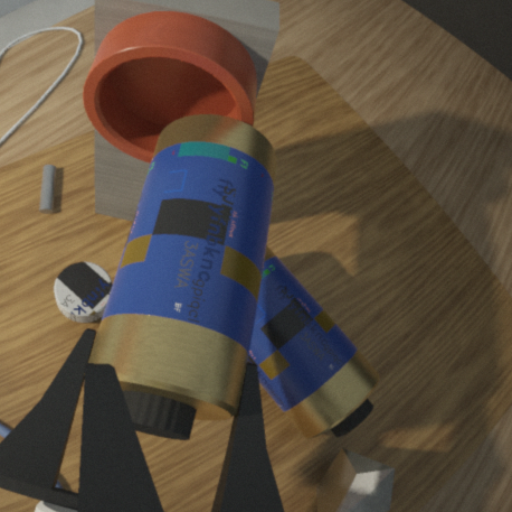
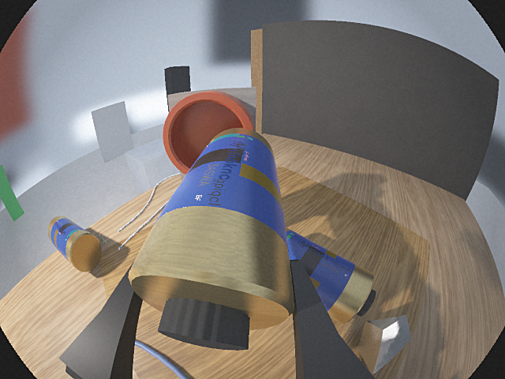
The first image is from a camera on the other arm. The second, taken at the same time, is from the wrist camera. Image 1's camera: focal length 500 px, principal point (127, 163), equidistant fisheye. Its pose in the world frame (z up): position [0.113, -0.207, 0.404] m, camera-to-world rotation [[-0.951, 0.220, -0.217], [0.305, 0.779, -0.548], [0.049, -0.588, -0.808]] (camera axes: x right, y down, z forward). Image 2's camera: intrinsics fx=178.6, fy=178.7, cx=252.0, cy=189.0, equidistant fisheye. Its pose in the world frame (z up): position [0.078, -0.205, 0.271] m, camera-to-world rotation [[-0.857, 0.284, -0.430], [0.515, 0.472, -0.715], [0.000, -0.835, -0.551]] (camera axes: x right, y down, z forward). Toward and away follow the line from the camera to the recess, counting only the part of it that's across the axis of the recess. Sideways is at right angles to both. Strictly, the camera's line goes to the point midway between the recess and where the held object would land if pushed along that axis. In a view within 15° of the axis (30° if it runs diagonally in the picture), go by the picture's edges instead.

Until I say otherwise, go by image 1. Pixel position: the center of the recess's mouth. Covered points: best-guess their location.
(166, 114)
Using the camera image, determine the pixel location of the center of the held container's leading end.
(216, 154)
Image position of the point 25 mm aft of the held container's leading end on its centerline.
(208, 193)
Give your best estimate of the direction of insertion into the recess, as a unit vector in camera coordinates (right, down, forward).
[0.23, -0.78, 0.58]
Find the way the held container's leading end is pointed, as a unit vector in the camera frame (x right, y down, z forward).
[0.27, -0.78, 0.57]
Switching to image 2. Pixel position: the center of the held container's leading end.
(239, 161)
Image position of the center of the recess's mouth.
(205, 140)
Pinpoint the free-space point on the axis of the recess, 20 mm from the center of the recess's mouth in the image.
(199, 148)
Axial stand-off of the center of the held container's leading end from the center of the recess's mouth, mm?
1.3 mm
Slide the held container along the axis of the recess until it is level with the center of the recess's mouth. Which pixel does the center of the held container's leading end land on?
(239, 160)
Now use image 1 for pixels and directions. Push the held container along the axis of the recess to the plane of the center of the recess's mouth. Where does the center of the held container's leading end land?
(217, 152)
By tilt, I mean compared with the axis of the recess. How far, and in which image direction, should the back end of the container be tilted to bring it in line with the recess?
2° to the right
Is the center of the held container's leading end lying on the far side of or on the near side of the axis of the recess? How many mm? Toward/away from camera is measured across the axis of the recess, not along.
20.5 mm to the far side
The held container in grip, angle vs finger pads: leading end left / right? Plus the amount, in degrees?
2 degrees right
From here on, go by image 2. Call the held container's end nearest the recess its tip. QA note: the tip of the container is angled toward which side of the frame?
Right
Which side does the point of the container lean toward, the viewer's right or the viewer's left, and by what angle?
The viewer's right, 2°
